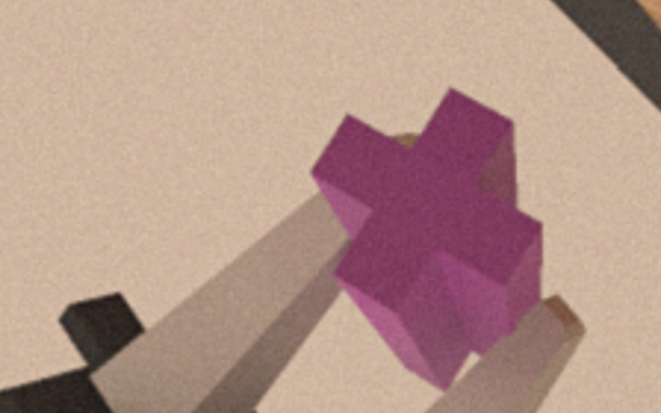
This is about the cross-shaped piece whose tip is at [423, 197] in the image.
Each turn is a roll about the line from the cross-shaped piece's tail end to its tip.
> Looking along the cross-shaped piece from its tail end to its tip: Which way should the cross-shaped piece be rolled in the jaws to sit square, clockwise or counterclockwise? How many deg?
counterclockwise, 19.8 degrees

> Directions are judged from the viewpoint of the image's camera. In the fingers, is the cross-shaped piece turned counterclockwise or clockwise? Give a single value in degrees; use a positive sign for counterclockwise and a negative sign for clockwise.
19.8

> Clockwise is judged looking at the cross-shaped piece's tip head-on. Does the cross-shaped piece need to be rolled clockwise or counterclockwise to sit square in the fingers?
clockwise
